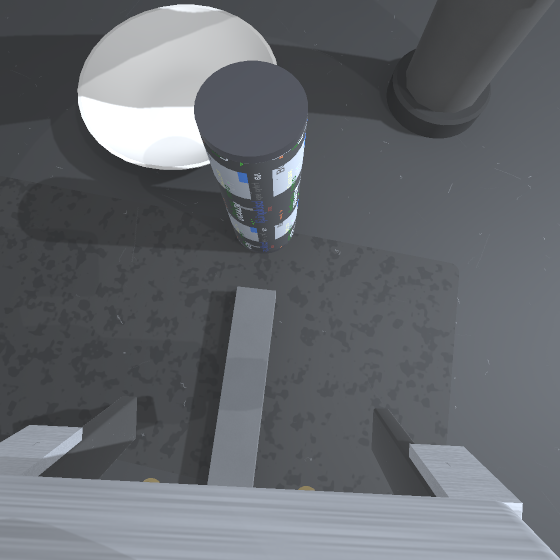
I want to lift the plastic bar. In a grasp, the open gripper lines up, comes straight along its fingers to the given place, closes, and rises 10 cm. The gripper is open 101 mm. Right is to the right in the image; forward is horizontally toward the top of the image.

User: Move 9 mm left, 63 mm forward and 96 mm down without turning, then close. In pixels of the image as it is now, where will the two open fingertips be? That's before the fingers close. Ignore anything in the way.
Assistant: (189, 306) and (319, 312)

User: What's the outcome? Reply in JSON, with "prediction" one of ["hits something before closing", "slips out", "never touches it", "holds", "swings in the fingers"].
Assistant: {"prediction": "holds"}

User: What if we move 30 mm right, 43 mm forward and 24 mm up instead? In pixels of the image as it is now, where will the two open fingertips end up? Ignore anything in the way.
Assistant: (199, 308) and (457, 320)

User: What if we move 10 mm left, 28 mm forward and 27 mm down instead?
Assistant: (147, 350) and (334, 359)

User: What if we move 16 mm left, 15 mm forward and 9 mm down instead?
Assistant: (115, 379) and (328, 389)

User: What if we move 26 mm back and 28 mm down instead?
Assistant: (157, 461) and (359, 472)

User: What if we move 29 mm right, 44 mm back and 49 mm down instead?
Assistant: (220, 485) and (403, 495)

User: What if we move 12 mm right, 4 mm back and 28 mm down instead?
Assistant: (183, 415) and (378, 424)

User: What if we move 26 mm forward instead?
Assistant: (144, 355) and (367, 366)

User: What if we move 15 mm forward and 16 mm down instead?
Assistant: (155, 377) and (360, 387)
